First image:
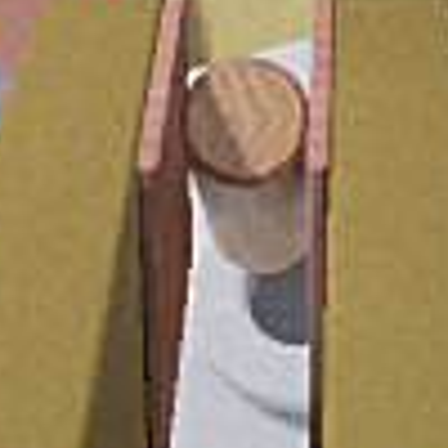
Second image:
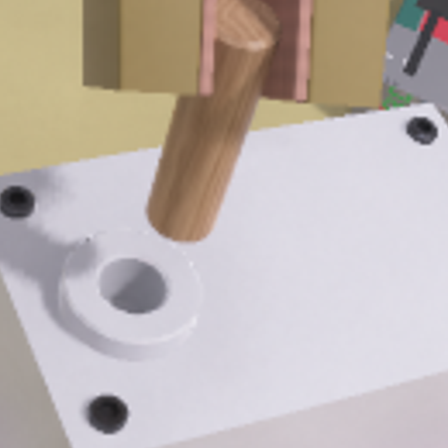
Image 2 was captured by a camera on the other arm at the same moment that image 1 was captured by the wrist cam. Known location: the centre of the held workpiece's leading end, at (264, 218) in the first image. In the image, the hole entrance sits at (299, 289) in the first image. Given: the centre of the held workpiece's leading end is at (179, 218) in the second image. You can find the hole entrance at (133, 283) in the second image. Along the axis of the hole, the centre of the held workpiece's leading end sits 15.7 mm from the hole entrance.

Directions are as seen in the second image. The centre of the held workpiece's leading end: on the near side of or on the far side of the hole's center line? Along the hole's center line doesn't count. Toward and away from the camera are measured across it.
Near side
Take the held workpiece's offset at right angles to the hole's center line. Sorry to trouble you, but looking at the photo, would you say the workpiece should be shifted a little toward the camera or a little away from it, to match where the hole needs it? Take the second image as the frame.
away
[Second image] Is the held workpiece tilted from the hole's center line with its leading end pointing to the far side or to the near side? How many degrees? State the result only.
0°
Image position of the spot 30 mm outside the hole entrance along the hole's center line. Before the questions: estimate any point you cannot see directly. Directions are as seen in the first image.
(288, 213)
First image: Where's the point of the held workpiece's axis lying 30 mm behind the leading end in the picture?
(245, 120)
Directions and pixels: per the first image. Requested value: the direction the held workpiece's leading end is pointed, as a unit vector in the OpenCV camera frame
[0.00, 0.39, 0.92]
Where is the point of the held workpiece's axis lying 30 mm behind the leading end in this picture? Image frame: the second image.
(242, 20)
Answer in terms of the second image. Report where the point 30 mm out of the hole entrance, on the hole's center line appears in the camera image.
(184, 112)
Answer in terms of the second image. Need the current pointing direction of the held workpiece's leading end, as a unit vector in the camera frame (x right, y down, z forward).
[-0.08, 0.56, 0.82]
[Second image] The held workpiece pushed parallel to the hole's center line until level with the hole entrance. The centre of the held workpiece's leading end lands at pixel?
(152, 300)
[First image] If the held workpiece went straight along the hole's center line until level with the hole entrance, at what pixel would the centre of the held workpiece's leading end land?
(272, 257)
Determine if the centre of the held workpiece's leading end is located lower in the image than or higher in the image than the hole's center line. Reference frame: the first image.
Higher
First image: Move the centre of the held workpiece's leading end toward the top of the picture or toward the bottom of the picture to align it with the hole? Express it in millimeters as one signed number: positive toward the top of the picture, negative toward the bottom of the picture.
-2.5
